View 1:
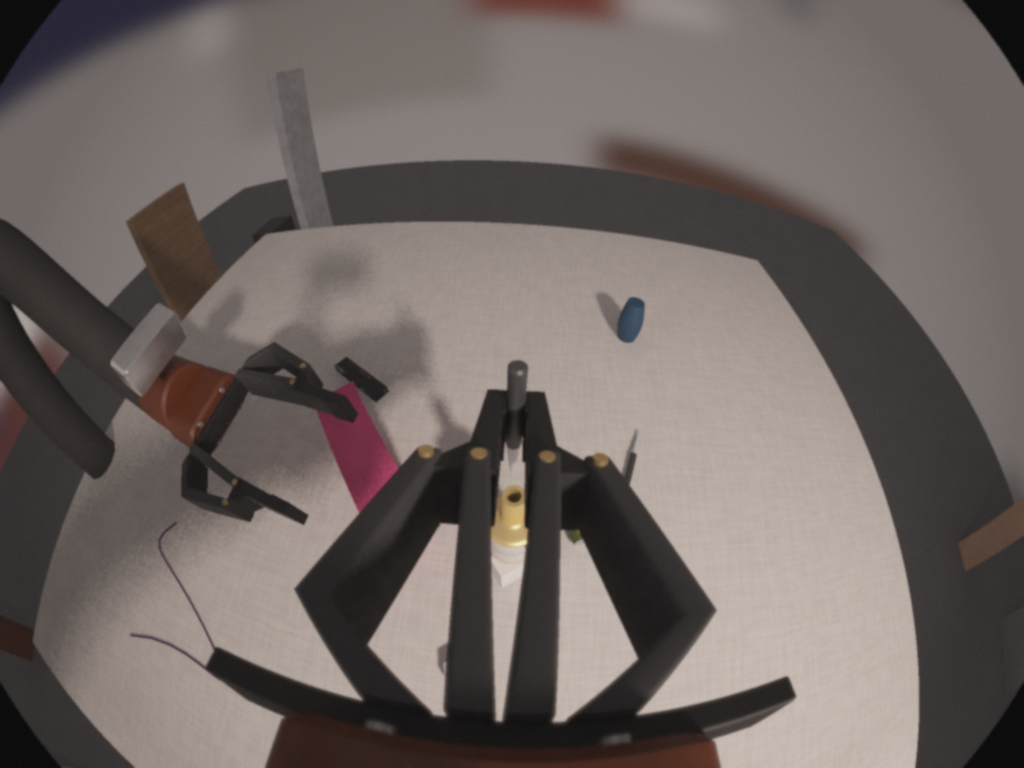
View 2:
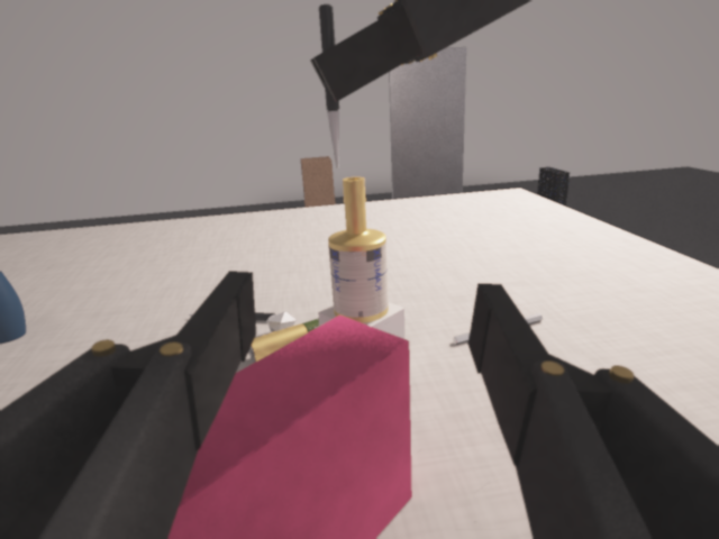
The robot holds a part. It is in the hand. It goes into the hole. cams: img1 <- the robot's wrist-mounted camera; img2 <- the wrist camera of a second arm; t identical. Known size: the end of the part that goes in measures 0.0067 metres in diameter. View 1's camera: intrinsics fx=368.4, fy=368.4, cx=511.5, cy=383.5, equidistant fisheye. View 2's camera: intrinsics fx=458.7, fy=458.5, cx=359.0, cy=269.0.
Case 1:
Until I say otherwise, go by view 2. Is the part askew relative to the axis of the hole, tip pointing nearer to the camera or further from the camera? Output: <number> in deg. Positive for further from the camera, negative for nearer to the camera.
0
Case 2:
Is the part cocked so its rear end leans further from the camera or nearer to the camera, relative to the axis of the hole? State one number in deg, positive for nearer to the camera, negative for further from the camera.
0
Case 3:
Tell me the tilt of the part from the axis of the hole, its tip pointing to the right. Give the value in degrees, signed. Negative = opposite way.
0
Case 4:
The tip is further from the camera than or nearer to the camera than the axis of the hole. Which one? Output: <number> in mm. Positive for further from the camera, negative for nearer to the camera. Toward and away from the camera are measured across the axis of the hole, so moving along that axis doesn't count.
-3.2
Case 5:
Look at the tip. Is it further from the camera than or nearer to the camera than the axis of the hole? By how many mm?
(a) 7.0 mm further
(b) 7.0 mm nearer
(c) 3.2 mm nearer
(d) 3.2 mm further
c
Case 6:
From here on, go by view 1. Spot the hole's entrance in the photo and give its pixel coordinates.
(514, 495)
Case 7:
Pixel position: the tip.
(511, 473)
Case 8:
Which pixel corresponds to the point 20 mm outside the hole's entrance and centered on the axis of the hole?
(515, 478)
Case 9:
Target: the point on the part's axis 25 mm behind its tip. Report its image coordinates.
(513, 448)
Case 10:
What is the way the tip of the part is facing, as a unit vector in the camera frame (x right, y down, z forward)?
[-0.03, 0.65, 0.76]
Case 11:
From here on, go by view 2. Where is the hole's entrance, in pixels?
(353, 178)
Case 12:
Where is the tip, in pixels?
(337, 168)
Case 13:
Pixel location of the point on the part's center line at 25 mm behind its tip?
(333, 120)
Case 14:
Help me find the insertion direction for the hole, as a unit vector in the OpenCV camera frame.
[0.05, 0.93, 0.37]
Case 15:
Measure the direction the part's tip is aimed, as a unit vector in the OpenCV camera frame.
[0.06, 0.93, 0.36]
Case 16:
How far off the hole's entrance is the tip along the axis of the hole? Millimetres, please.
7.1 mm
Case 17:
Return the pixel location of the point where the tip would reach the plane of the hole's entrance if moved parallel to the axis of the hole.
(338, 180)
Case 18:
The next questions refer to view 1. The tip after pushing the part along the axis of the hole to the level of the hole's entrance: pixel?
(511, 480)
